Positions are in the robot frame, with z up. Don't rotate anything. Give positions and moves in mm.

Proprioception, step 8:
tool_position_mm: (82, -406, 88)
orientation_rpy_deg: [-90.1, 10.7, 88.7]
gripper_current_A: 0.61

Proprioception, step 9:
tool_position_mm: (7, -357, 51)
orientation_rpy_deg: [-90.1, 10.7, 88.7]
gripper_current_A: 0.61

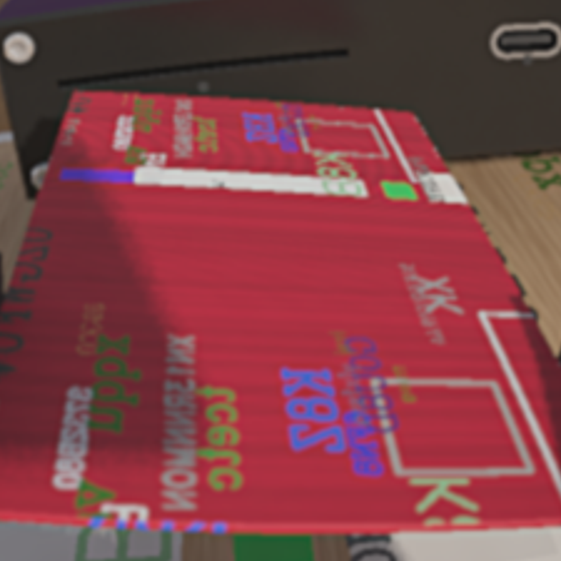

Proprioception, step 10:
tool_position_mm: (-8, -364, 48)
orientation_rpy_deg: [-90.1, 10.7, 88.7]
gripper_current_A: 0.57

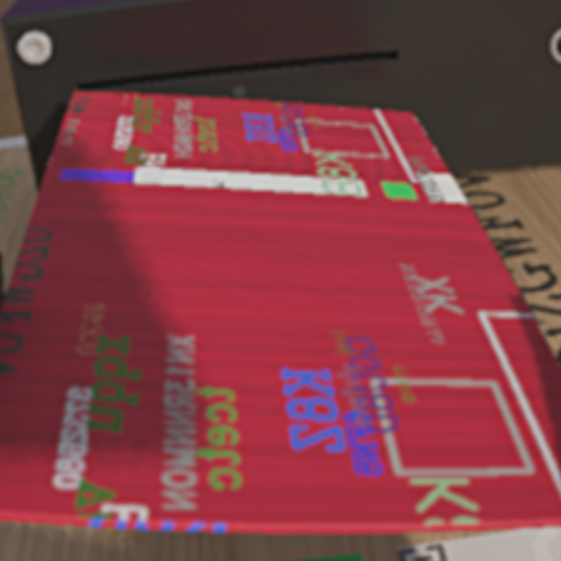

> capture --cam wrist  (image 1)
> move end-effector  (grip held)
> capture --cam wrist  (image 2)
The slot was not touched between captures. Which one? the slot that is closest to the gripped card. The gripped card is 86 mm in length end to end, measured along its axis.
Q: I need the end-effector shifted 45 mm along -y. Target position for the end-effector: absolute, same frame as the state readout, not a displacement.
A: (-8, -409, 48)
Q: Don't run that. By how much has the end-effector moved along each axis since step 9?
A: (-15, -7, -3)
